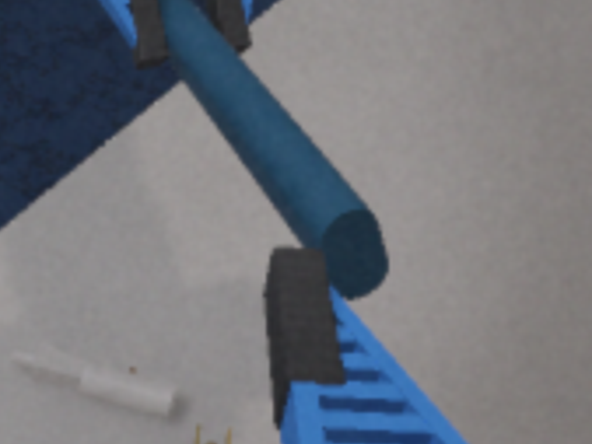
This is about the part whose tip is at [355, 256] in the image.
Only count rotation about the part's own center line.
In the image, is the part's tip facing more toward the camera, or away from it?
Toward
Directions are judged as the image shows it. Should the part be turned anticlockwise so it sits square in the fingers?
No
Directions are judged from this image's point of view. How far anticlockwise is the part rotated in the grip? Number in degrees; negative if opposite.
21
